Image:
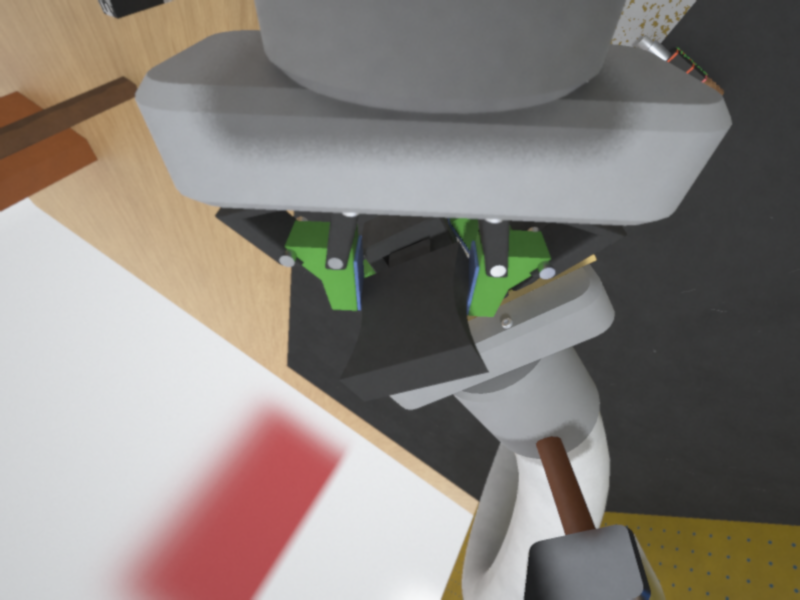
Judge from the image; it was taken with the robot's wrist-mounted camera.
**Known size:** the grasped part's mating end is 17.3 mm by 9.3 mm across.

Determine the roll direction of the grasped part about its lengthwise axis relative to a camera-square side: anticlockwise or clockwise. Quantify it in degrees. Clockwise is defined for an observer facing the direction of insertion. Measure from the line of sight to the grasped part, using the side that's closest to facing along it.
anticlockwise, 28 degrees
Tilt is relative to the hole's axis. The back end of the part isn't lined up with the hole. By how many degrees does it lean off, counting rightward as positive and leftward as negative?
-3°
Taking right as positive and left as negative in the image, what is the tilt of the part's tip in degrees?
3°
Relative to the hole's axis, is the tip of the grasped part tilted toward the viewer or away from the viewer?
toward
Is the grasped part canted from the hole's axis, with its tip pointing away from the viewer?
no
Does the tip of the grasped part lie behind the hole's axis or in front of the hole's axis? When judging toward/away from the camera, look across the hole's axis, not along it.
in front
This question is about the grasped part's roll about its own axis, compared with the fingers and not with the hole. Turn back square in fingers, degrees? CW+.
+30°
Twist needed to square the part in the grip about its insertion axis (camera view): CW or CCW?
CW
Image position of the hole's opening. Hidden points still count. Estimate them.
(407, 257)
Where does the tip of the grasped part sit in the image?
(414, 254)
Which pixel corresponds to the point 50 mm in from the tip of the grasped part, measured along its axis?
(412, 360)
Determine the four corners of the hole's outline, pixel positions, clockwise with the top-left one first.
(382, 257), (422, 239), (432, 257), (393, 274)
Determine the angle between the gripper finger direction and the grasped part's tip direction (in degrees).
90 degrees
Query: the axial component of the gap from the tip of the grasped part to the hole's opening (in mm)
2.8 mm
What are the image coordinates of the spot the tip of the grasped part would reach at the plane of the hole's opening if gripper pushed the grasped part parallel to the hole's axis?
(414, 250)
